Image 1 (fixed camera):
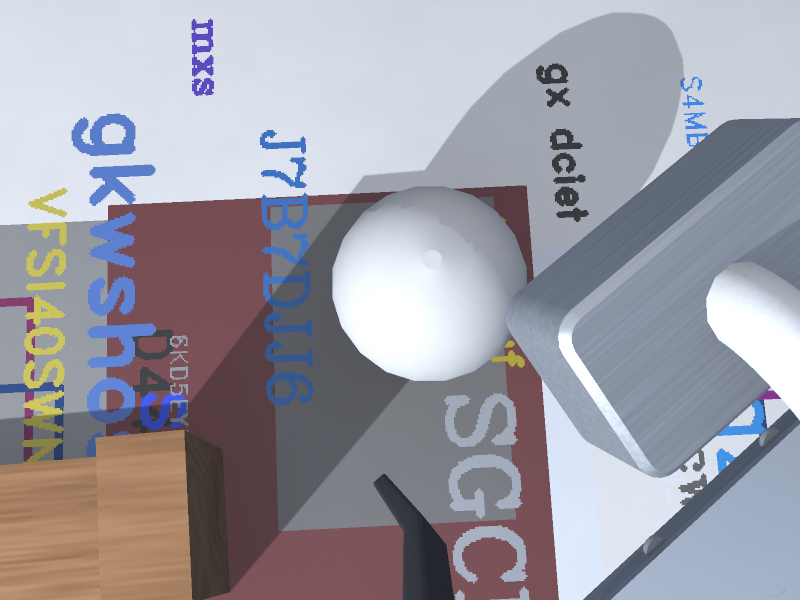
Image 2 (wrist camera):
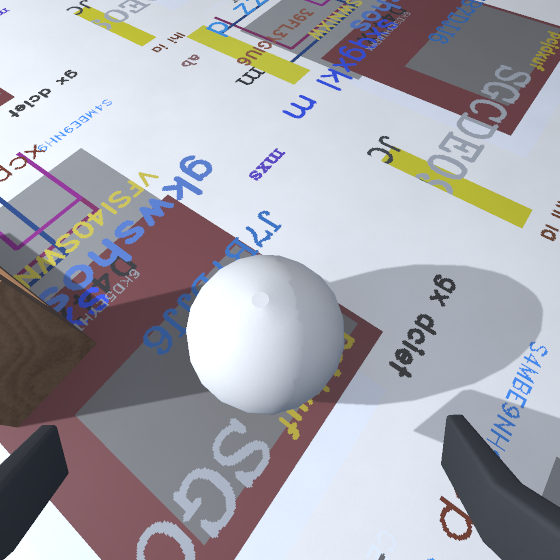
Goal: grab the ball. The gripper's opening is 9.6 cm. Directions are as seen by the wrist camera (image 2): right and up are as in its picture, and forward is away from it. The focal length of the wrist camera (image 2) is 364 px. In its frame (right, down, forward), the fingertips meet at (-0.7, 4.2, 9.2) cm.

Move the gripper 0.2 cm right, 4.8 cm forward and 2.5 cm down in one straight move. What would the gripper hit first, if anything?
Nothing
